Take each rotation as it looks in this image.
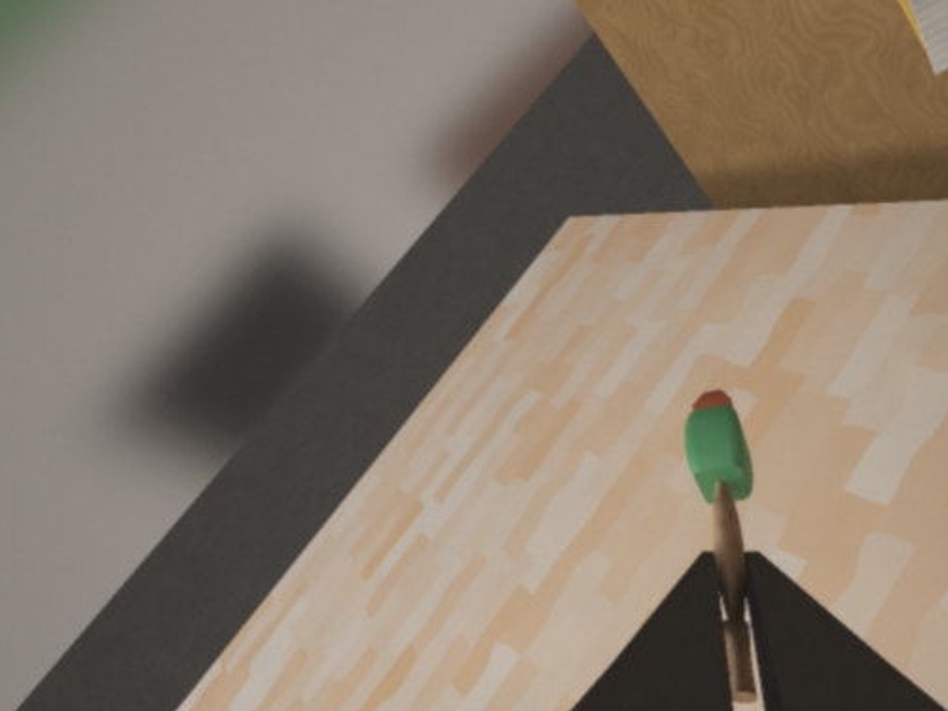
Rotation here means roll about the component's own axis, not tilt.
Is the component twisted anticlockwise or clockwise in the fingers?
Anticlockwise
